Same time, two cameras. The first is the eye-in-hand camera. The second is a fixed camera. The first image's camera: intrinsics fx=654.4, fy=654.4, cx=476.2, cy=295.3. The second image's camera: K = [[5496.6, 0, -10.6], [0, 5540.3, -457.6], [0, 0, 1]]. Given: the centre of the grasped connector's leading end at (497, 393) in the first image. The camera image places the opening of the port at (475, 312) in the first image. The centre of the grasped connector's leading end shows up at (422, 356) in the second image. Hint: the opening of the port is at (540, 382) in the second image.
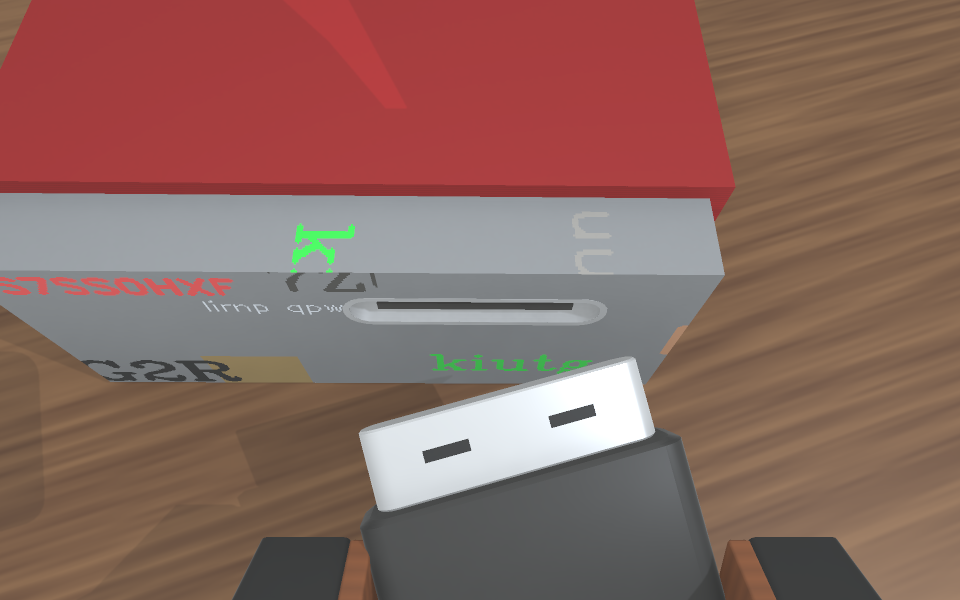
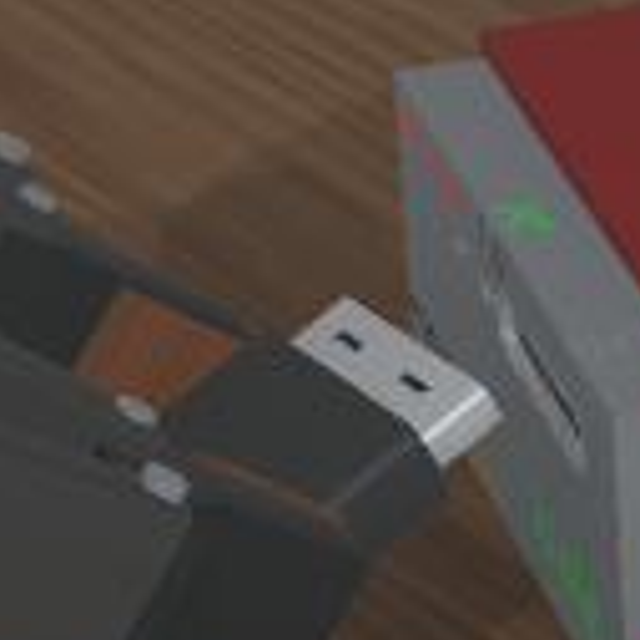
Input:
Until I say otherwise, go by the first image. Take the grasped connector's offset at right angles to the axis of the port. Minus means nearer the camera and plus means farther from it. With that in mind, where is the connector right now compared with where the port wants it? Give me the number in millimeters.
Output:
-7 mm
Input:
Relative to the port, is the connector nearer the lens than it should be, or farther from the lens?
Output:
Nearer
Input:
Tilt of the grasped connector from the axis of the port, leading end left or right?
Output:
Left
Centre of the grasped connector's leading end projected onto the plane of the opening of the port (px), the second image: (543, 335)
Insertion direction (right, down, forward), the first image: [0.00, -0.89, 0.46]
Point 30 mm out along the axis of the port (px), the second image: (271, 428)
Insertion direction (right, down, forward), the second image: [0.98, -0.14, 0.14]
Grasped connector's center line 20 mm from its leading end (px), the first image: (543, 566)
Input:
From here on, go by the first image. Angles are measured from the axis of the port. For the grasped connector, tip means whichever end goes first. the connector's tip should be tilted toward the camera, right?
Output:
no
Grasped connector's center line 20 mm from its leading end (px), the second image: (279, 473)
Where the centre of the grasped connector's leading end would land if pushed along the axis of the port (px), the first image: (496, 288)
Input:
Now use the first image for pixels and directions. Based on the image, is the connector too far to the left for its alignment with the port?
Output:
No
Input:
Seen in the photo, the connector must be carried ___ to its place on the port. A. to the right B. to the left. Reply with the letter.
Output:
B
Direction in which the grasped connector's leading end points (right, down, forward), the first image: [-0.26, -0.97, 0.04]
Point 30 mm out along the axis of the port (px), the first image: (474, 556)
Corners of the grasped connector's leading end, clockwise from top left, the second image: (340, 290), (485, 385), (508, 424), (362, 327)
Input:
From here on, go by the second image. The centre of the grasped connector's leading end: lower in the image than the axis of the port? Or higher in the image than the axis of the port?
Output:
Higher
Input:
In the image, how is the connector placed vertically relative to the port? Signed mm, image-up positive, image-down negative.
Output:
+5 mm
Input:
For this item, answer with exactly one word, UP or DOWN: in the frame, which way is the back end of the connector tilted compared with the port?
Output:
DOWN
